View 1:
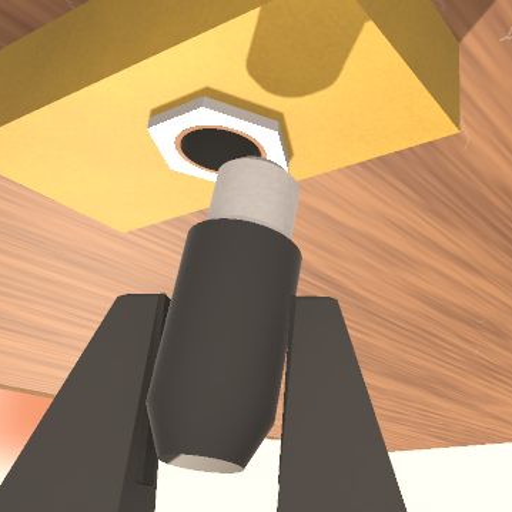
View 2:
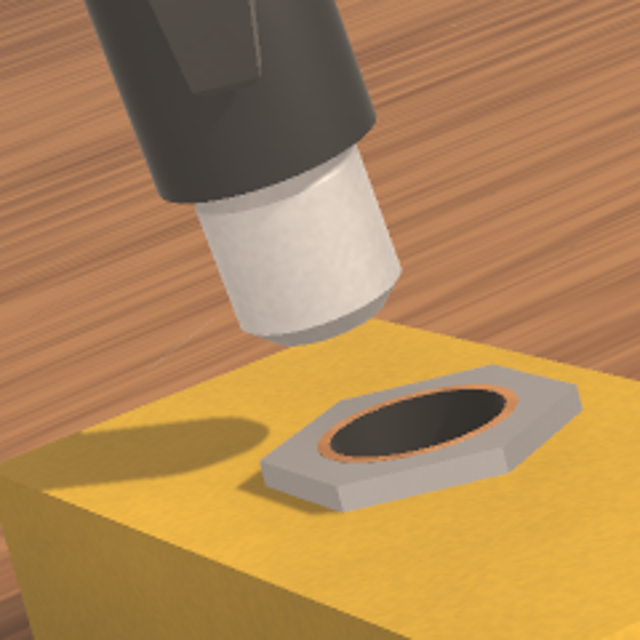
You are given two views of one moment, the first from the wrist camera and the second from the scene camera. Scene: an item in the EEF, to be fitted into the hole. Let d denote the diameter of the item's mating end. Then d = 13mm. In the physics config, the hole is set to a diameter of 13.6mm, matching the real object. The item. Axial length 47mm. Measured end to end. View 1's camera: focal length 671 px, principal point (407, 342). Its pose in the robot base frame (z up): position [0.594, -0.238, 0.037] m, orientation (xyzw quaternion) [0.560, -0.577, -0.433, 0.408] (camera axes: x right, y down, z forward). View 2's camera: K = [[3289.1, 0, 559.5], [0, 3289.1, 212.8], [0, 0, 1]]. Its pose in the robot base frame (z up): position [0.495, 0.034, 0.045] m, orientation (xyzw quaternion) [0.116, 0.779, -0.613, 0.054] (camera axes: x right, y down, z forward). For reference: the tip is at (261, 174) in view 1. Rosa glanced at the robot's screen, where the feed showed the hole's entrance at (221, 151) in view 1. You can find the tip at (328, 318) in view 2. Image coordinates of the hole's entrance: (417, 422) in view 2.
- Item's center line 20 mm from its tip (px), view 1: (238, 284)
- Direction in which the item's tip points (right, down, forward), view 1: [0.09, -0.92, 0.38]
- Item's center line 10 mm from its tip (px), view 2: (285, 200)
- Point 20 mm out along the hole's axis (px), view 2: (352, 168)
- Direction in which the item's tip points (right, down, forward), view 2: [0.31, 0.90, 0.31]
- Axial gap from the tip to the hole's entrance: 7.2 mm
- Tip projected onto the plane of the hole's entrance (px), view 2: (351, 406)
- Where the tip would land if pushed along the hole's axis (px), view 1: (264, 135)
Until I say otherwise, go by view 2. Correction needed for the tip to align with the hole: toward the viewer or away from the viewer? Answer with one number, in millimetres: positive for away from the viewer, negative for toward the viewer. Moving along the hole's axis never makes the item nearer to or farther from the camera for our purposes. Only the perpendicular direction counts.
-8.6
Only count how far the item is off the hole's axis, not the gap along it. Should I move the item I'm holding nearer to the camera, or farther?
I should move it nearer.
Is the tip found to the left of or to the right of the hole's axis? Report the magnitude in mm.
4.5 mm left
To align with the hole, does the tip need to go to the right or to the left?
Right
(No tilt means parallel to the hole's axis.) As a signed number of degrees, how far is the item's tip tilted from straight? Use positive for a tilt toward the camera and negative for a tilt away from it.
-4°
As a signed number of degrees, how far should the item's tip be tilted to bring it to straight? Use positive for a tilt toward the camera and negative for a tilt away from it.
+4°
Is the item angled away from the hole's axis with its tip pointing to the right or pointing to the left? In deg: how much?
6 deg right
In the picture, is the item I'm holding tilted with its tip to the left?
No
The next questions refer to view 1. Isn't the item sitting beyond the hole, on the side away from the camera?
No
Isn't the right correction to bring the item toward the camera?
No
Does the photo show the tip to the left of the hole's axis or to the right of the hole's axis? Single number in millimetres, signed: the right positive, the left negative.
6.6
